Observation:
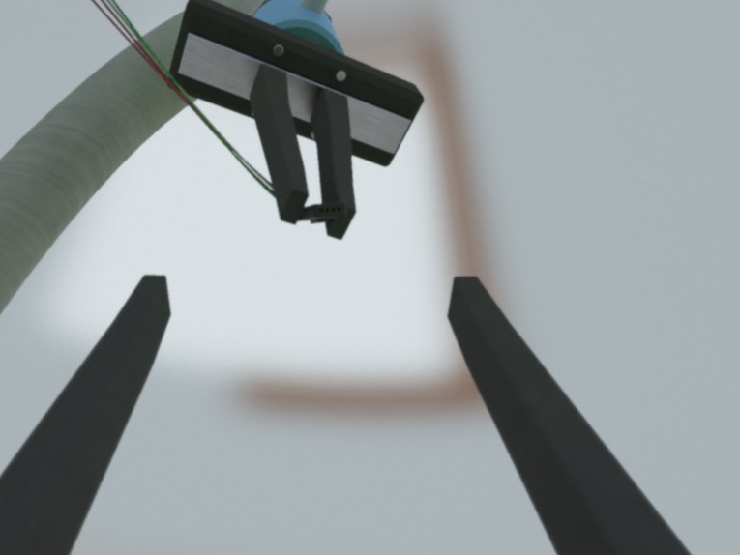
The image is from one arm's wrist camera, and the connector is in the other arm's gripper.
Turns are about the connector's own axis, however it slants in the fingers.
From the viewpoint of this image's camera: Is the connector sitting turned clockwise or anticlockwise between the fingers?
anticlockwise
